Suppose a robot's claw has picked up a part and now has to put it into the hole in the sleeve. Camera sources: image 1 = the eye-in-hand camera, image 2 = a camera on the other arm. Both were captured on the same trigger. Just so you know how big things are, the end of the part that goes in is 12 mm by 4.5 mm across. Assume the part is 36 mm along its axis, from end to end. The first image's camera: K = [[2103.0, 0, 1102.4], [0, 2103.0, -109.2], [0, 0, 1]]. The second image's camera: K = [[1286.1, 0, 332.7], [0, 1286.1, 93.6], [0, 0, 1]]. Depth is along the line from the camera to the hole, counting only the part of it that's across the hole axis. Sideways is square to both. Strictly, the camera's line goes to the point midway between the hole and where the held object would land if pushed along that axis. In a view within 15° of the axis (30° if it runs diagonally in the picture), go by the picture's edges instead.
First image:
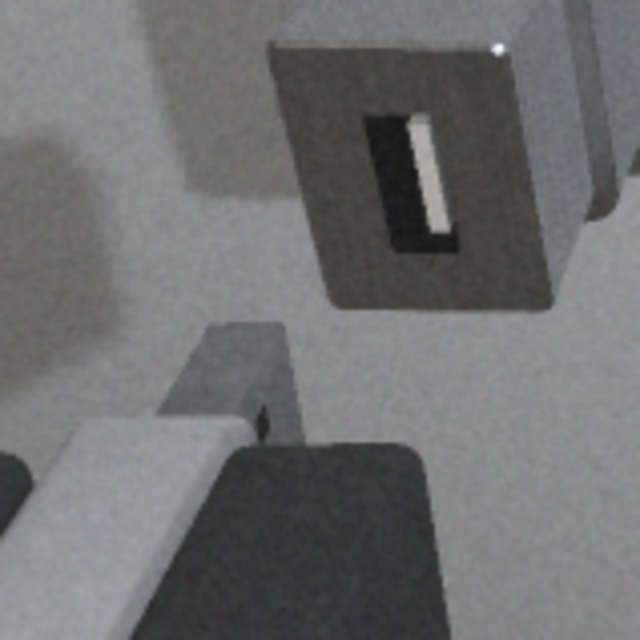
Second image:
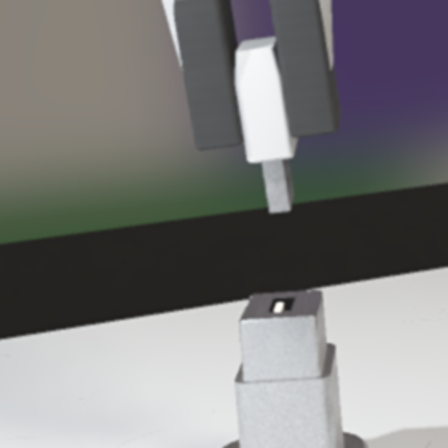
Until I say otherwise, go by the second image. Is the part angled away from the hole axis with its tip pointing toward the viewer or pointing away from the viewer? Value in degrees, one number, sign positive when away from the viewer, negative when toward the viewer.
+7

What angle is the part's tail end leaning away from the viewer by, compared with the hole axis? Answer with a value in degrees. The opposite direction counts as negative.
-7

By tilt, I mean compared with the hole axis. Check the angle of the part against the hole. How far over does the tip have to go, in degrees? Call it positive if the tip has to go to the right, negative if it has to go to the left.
-4°

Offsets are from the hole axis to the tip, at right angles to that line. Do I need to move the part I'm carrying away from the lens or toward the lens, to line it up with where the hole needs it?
I need to move it away from the lens.

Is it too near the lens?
Yes
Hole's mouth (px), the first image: (413, 185)
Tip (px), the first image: (263, 403)
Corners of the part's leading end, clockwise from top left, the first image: (209, 320), (285, 319), (315, 482), (241, 483)
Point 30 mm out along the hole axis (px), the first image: (256, 513)
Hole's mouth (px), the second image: (282, 304)
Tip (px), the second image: (282, 203)
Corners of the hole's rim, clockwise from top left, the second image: (273, 298), (295, 297), (291, 310), (267, 312)
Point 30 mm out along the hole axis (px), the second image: (270, 169)
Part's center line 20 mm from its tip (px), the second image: (268, 115)
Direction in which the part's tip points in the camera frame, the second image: [0.14, 0.97, 0.21]
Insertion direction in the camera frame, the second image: [0.08, 0.99, 0.08]
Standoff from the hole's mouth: 22.6 mm
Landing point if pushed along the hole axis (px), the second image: (290, 305)
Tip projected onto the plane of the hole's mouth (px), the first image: (380, 169)

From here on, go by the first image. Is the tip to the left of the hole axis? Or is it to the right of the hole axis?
Left

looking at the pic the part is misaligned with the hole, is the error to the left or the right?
to the left
